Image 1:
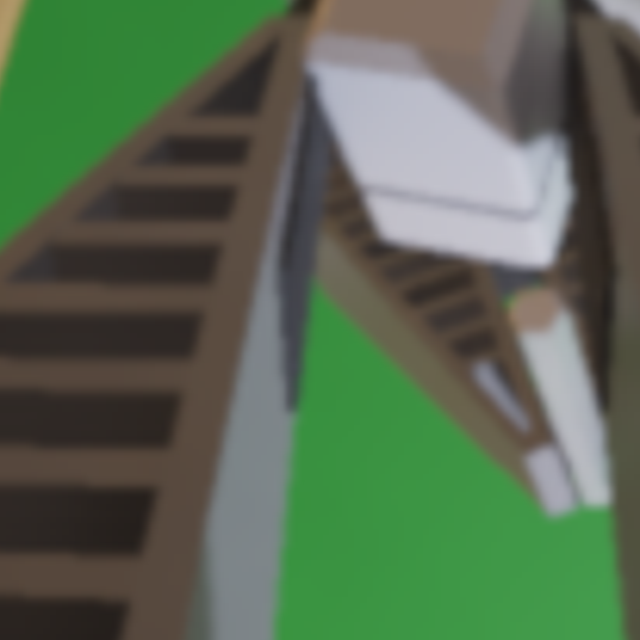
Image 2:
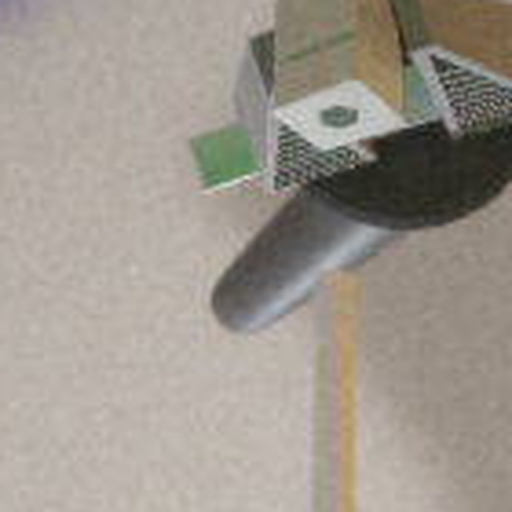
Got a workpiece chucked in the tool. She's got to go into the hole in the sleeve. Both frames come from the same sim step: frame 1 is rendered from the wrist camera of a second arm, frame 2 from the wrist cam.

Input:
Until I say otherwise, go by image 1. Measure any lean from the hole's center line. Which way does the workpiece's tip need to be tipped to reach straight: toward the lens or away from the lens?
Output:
Away from the lens, by 2°.
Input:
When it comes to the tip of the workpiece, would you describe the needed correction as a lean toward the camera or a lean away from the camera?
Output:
Away
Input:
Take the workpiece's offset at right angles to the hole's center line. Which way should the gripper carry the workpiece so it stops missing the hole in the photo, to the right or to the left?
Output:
It should carry it to the left.
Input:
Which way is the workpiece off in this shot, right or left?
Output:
It's off to the right.
